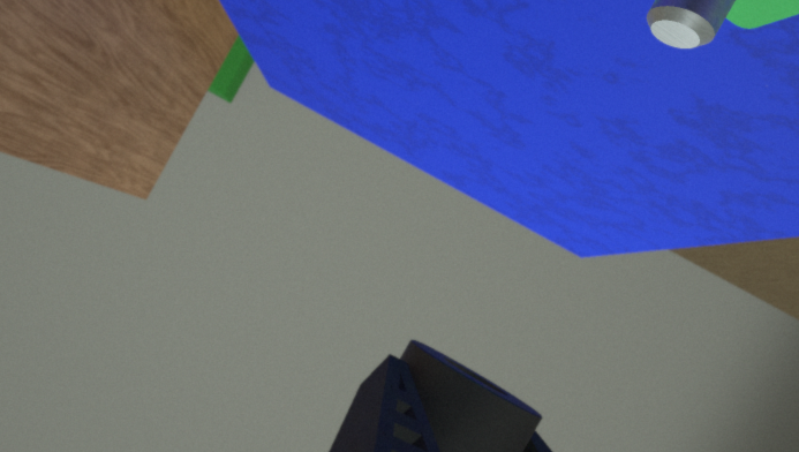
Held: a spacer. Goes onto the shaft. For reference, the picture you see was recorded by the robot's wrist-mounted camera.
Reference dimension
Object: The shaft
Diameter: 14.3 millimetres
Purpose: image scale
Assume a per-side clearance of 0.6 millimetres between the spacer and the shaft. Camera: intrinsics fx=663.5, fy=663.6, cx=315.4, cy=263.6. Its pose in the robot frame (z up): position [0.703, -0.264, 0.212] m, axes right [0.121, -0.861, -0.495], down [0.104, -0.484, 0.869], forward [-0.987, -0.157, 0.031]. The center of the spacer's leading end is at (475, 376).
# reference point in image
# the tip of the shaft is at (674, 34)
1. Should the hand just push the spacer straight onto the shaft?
Yes. It's lined up and straight, so guide it straight on.

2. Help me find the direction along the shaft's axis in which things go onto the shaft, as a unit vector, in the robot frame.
[0.00, 0.00, -1.00]

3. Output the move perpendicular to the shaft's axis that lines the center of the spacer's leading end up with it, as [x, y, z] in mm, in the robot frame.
[-0.3, -0.3, 0.0]

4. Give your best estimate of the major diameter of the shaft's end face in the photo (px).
51 px

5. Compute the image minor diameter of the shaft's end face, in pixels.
24 px

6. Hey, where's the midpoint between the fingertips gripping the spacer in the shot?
(450, 408)

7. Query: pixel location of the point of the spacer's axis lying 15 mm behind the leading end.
(440, 435)

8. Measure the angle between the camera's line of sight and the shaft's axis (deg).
63°

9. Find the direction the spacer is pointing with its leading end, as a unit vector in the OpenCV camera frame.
[0.49, -0.87, -0.03]

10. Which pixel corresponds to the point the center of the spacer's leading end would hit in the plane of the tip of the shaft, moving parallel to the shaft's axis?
(674, 33)

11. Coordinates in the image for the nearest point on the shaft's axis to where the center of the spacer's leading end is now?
(476, 376)
